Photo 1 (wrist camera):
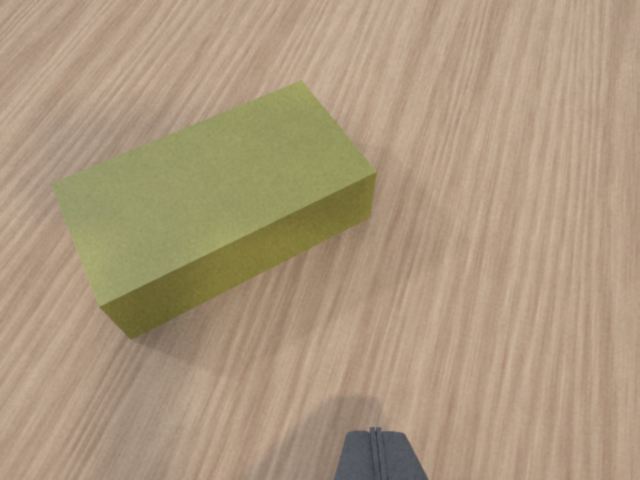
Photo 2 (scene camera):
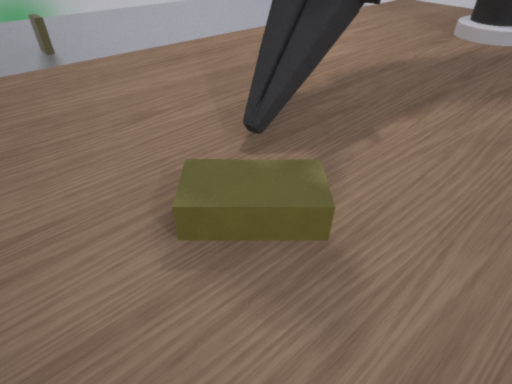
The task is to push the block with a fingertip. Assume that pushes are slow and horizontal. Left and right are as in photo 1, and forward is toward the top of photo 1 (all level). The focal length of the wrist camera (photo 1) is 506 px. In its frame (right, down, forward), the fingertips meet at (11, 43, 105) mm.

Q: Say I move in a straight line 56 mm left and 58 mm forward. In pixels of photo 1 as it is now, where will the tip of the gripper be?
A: (152, 214)

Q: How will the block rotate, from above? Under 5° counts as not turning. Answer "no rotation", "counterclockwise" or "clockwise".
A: clockwise
